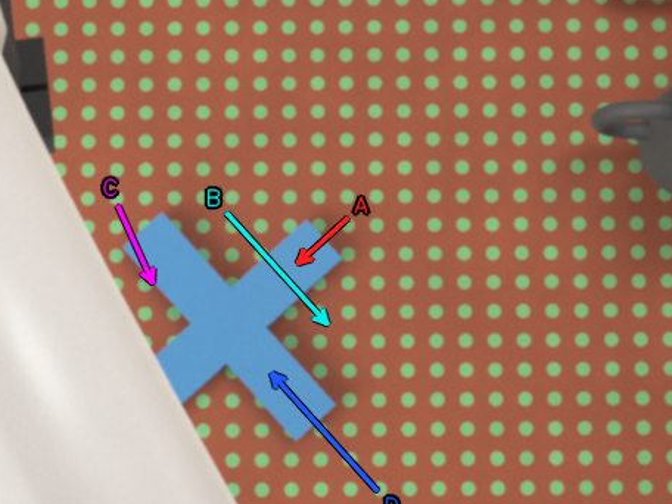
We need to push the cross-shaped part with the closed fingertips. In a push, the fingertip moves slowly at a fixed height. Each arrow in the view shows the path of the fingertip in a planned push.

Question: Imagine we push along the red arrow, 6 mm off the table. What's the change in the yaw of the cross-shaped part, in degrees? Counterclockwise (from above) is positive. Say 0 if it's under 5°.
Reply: 0
